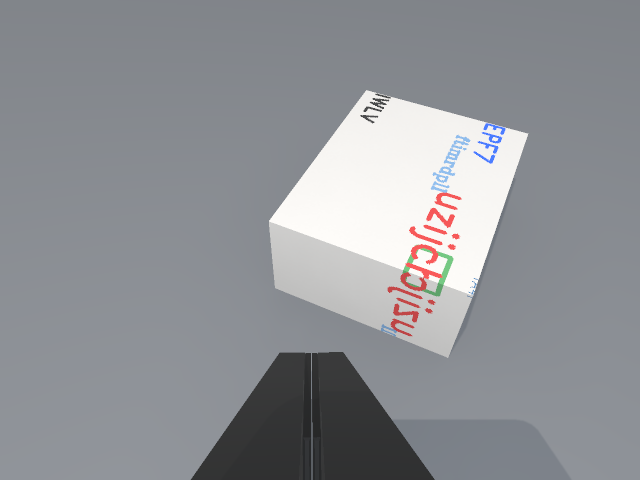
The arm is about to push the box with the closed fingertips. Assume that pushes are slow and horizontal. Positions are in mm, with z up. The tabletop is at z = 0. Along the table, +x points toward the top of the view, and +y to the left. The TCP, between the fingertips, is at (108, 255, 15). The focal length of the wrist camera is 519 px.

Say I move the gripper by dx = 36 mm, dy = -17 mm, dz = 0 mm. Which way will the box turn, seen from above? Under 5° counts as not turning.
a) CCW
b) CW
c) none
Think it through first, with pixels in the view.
The push goes from (311, 383) to (375, 261).
In the view, it goes mostly up.
The center of mass is at (402, 210).
The push's line passes through the center of mass.
Pushing up, through the center of mass, slides it with almost no turn.
Answer: c
